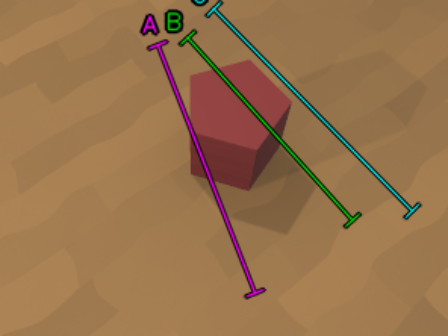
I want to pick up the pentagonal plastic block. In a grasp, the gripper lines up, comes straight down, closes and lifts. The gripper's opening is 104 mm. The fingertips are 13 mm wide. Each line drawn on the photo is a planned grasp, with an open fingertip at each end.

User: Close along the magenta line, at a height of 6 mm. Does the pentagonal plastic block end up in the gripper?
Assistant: Yes
